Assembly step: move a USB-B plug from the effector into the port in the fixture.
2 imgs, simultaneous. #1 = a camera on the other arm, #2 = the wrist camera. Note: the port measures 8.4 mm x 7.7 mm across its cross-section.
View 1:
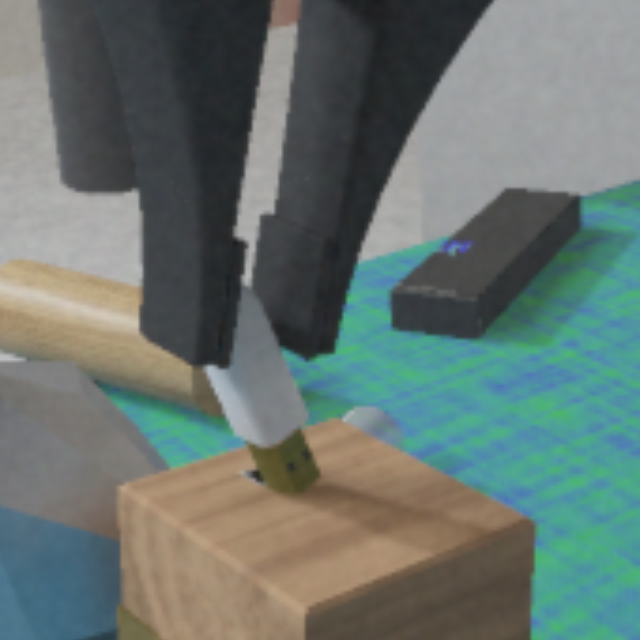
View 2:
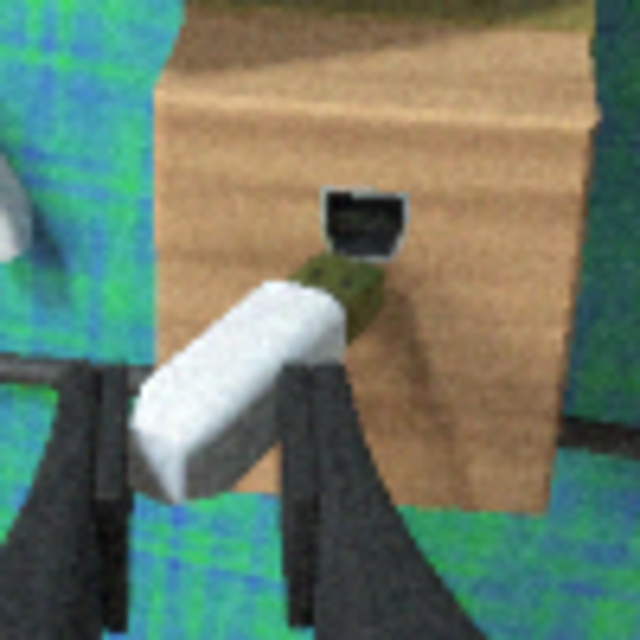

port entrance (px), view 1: (277, 474)
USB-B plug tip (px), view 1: (297, 480)
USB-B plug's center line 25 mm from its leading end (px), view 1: (244, 362)
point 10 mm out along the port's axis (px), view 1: (276, 421)
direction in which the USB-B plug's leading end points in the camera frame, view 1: [0.29, 0.82, 0.49]
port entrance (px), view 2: (363, 225)
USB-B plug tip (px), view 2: (352, 287)
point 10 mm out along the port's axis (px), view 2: (356, 273)
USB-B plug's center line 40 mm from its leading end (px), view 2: (160, 461)
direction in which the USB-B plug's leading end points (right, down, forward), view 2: [0.51, -0.23, 0.83]
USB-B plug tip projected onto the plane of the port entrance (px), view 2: (353, 279)
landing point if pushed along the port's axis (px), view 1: (297, 490)
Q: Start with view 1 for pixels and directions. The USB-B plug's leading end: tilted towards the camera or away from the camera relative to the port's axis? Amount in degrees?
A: away, 10°
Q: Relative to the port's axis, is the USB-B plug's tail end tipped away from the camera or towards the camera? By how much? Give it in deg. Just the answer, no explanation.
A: towards, 10°
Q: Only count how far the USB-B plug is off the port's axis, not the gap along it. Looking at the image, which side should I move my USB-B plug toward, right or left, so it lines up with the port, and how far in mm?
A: Left, 3 mm
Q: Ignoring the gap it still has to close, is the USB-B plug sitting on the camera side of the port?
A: Yes
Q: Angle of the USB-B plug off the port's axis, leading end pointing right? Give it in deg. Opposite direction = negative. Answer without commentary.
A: 20
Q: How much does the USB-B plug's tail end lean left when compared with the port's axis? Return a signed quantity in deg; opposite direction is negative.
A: 20
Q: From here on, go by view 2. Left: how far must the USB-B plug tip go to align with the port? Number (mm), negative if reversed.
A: 0
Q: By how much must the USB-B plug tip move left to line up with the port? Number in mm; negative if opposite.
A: 0
